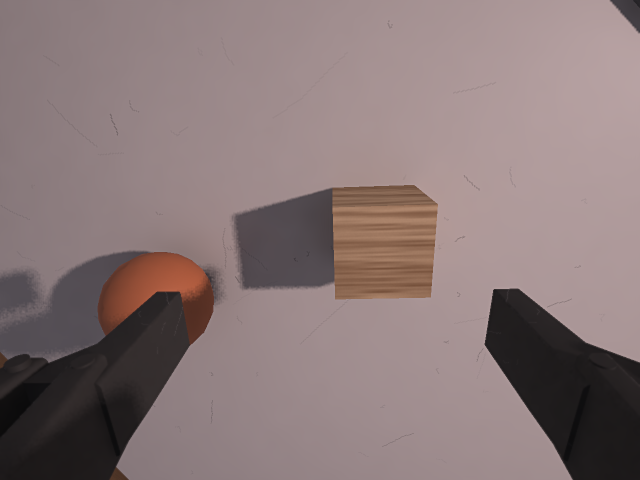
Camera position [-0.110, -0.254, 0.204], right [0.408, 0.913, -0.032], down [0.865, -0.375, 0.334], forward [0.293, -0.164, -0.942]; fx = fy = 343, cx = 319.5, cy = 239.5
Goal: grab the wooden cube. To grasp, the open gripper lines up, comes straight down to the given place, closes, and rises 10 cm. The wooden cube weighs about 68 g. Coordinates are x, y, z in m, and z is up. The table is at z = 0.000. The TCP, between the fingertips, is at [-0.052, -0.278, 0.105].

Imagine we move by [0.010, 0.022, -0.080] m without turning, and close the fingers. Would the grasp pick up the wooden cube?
Yes

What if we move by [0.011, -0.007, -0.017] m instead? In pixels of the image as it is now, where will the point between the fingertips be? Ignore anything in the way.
[329, 323]

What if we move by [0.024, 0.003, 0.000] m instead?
[368, 369]

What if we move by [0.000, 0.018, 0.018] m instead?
[395, 333]

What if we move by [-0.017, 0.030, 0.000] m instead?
[401, 240]

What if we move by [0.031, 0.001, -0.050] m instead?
[360, 312]

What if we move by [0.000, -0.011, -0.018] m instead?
[307, 303]

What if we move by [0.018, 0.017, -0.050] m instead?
[380, 279]

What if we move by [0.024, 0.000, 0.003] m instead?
[362, 380]
